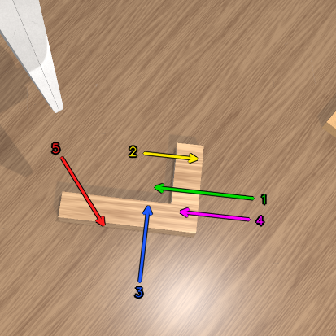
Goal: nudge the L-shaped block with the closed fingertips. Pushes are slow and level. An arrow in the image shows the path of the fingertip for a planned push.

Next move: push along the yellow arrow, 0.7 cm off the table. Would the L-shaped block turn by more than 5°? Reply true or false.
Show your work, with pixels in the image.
The push goes from [144, 153] to [196, 158].
In the image, it goes mostly right.
The center of mass is at [147, 202].
The push's line passes above the center of mass.
Pushing right, above the center of mass, turns it clockwise.
Answer: true
